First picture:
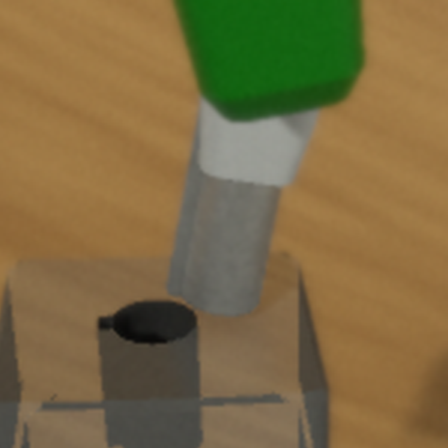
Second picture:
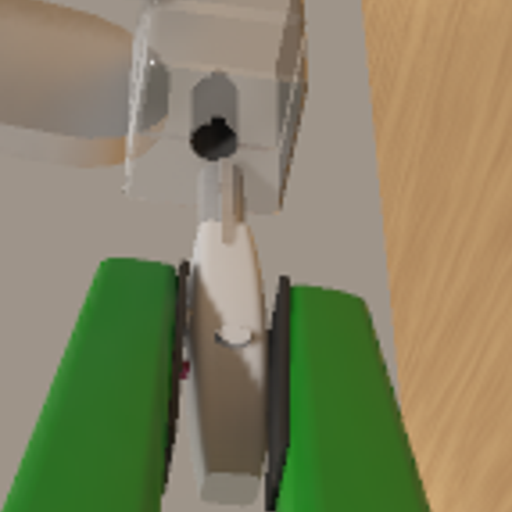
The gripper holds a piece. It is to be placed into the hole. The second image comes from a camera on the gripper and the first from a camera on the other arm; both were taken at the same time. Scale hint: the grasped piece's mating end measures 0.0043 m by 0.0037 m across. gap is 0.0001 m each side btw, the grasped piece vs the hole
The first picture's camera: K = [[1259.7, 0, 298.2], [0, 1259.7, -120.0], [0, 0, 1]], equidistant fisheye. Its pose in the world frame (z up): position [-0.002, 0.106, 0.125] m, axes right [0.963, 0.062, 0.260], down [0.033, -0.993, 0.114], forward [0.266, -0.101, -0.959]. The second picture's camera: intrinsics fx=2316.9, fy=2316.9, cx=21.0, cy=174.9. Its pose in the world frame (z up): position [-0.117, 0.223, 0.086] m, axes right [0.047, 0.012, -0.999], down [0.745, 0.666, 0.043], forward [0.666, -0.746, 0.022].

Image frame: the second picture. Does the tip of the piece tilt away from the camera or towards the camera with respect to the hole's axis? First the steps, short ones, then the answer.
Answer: Tip at [221, 176]
30 mm back along its center line: [230, 483]
If it were straight, that would be at [219, 428]
The difference has a component of 61.6 px away from the camera
At about 10.06 px/mm, that's 61.6 / 10.06 = 6.1 mm
Its back end leans asin(6.1 / 30) = 12° that way, so its tip points towards the camera
=> towards

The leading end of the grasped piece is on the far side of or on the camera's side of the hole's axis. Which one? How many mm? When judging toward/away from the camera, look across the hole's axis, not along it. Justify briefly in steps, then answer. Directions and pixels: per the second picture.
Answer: The second picture: tip at [221, 176], hole at [214, 141]
The first picture: tip at [218, 297], hole at [154, 321]
Let g be the gap along the axis, d the offset away from the second picture's camera, and s the offset to the right in the second picture
s ≈ 0.6 mm
In the second picture it looks 2.8 mm out along the axis: 0.59 g + 0.81 d = 2.8
In the first picture it looks 0.9 mm out along the axis: 0.85 g + 0.07 d + 0.52 s = 0.9
Solving: g = 0.4 mm, d = 3.1 mm
=> 3.1 mm to the far side

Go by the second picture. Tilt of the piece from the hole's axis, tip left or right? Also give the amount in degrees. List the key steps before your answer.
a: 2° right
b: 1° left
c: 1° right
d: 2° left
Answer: Tip at [221, 176]
30 mm back along its center line: [230, 483]
If it were straight, that would be at [219, 428]
The difference has a component of 11.4 px right
At about 13.88 px/mm, that's 11.4 / 13.88 = 0.8 mm
Its back end leans asin(0.8 / 30) = 2° that way, so its tip points left
=> d

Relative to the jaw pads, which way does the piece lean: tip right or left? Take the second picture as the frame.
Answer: left
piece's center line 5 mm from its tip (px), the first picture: [238, 198]
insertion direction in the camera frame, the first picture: [0.00, 0.98, 0.20]
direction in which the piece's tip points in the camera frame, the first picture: [-0.19, 0.97, 0.12]
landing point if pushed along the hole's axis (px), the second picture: [221, 172]
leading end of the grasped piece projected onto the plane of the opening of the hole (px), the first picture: [219, 307]
